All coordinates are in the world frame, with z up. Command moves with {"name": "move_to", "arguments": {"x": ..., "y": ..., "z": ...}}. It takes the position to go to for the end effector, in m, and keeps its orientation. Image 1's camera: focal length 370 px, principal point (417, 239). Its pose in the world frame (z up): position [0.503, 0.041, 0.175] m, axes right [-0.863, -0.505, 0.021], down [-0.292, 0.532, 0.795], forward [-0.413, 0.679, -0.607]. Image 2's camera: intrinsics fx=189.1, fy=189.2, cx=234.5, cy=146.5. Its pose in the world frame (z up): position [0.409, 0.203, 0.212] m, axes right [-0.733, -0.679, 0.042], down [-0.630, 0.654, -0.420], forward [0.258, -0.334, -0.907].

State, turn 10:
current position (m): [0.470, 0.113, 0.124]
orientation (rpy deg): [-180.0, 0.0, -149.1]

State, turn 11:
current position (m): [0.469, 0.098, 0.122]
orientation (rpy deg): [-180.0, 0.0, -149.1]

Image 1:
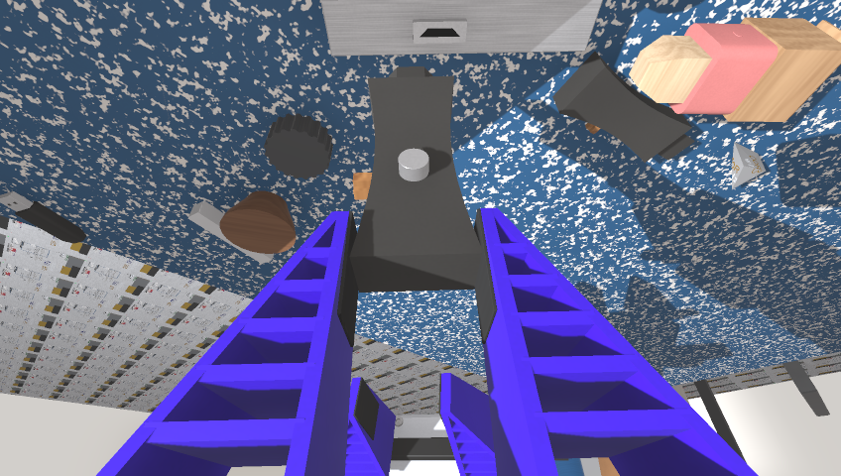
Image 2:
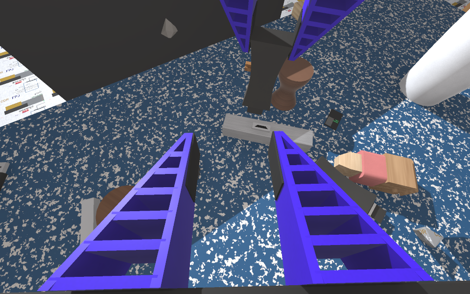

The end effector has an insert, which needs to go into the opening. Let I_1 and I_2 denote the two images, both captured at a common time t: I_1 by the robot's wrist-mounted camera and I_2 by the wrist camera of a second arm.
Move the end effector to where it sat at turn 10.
{"name": "move_to", "arguments": {"x": 0.470, "y": 0.113, "z": 0.124}}
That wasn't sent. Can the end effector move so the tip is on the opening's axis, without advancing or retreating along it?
{"name": "move_to", "arguments": {"x": 0.459, "y": 0.091, "z": 0.122}}
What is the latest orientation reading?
[-180.0, 0.0, -149.1]
